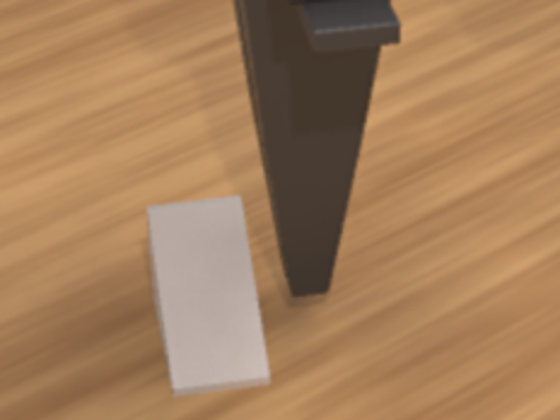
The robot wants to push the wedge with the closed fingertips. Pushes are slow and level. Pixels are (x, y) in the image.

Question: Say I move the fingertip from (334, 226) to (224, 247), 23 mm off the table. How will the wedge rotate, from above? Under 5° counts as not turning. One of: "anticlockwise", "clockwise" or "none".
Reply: anticlockwise
